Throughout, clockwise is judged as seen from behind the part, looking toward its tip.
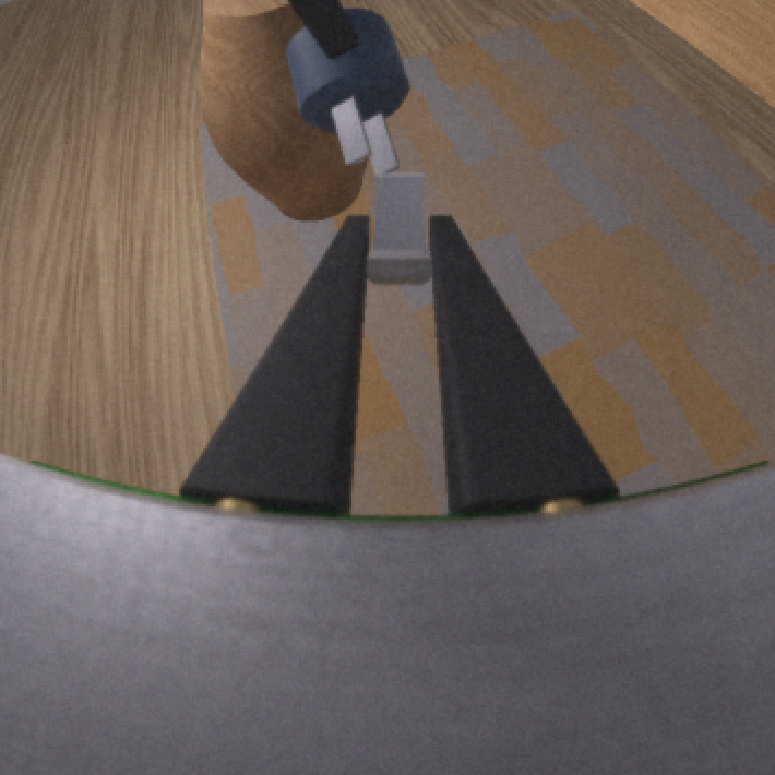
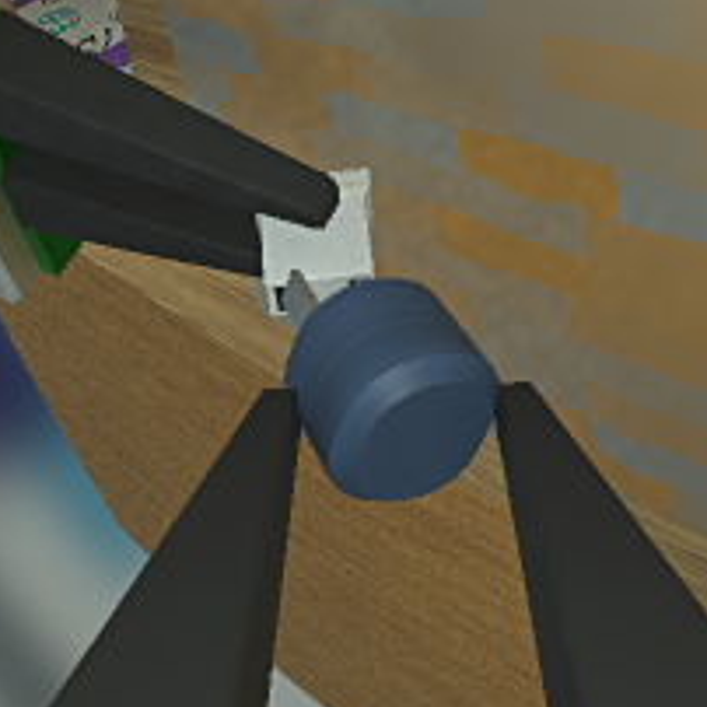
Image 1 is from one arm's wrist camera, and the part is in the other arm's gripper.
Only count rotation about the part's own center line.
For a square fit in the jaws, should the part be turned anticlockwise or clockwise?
Anticlockwise
